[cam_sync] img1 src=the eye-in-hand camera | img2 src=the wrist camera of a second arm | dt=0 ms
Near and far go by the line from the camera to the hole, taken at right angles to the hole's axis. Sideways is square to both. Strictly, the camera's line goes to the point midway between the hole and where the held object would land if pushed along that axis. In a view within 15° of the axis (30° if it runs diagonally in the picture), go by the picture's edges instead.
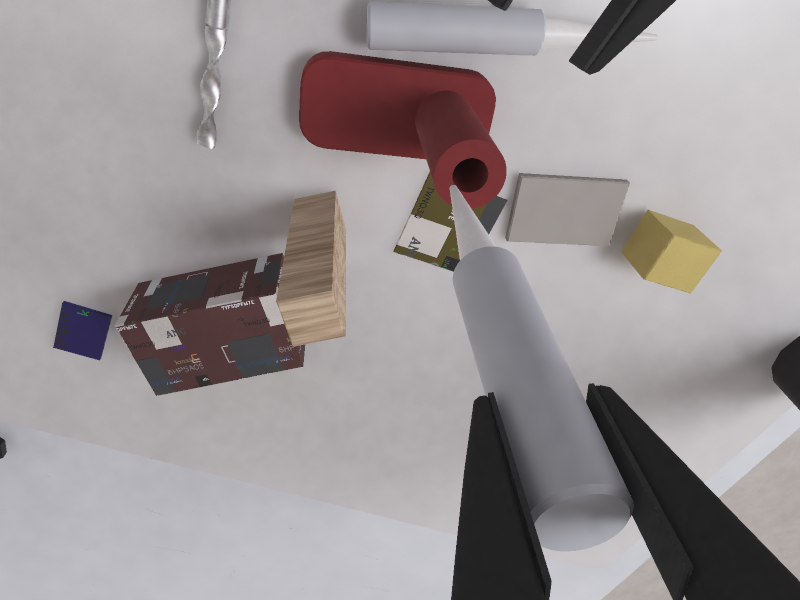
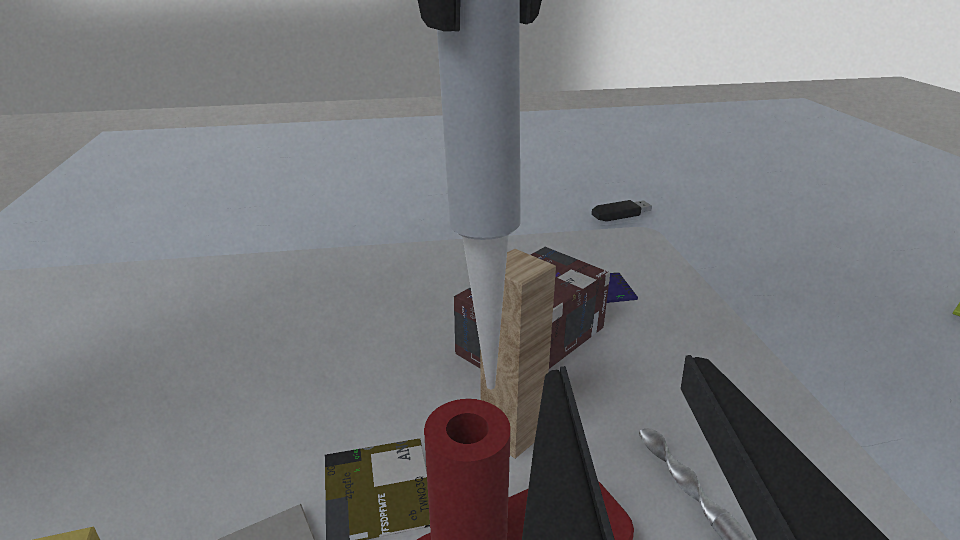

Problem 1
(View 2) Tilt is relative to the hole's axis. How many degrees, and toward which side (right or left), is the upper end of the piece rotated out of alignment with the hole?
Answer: 2° to the left

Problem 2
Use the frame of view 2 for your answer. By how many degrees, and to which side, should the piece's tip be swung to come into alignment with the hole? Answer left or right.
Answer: 2 degrees, left

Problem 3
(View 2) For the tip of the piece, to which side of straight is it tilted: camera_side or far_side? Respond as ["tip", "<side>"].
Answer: ["tip", "camera_side"]

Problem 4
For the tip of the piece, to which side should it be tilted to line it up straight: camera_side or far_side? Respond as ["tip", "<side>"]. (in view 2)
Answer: ["tip", "far_side"]

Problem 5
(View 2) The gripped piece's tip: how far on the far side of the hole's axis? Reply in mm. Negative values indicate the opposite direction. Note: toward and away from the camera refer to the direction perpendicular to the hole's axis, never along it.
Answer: +3.9

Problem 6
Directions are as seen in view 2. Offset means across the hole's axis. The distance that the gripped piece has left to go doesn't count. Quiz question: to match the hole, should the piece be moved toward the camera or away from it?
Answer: Toward it

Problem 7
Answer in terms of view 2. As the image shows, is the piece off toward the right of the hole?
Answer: Yes

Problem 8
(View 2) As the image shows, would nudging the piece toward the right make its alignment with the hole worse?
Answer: Yes
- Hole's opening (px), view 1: [470, 175]
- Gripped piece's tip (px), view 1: [453, 188]
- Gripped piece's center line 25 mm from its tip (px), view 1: [467, 225]
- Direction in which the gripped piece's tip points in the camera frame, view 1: [-0.09, -0.59, 0.80]
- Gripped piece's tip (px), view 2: [491, 386]
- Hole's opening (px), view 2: [467, 428]
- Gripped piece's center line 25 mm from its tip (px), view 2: [488, 312]
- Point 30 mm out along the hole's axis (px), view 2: [466, 344]
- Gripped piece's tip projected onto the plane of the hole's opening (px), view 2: [490, 418]
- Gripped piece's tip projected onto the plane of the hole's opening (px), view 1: [447, 174]
